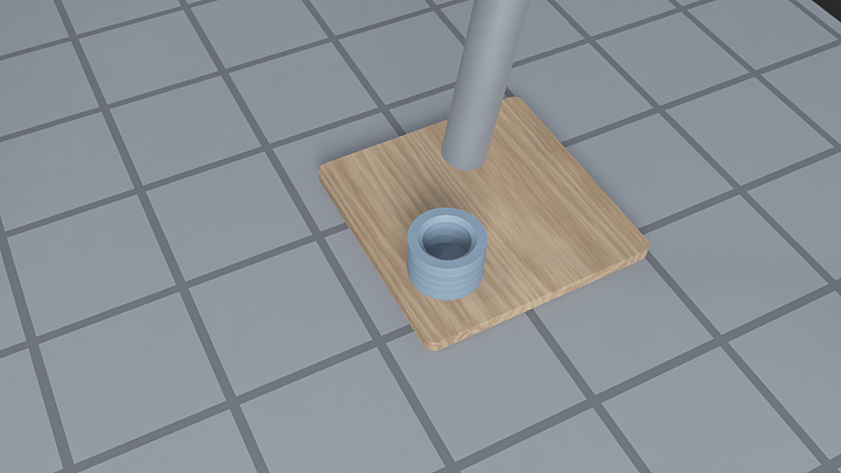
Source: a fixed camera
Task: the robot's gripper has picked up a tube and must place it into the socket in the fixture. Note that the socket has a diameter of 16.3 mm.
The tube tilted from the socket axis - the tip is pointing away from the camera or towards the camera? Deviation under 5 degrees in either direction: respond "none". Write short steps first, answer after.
If it were straight, the tube would be seen about 45° from end-on
It's seen about 47° from end-on
Its tail end leans 47 - 45 = 2° away from the camera, so its tip points towards the camera
Answer: none
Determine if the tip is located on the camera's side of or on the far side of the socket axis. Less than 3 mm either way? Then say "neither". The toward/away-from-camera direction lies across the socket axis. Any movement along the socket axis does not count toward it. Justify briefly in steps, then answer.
Tip at [463, 153], socket at [447, 237]
Gap along the axis ≈ 33.6 mm
Pushed straight in, it lands at [458, 225]
Its miss has a component of 12.1 px away from the camera
Scale that way ≈ 2.31 px/mm
Offset = 12.1 / 2.31 = 5.2 mm
Answer: far side
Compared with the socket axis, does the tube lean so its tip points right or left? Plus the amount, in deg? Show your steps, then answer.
Tip at [463, 153]
50 mm back along its center line: [497, 17]
If it were straight, that would be at [473, 17]
The difference has a component of 24.4 px right
At about 3.82 px/mm, that's 24.4 / 3.82 = 6.4 mm
Its tail end leans asin(6.4 / 50) = 7° that way, so its tip points left
Answer: 7 degrees left
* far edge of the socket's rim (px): [448, 218]
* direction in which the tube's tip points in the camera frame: [-0.14, 0.65, 0.75]
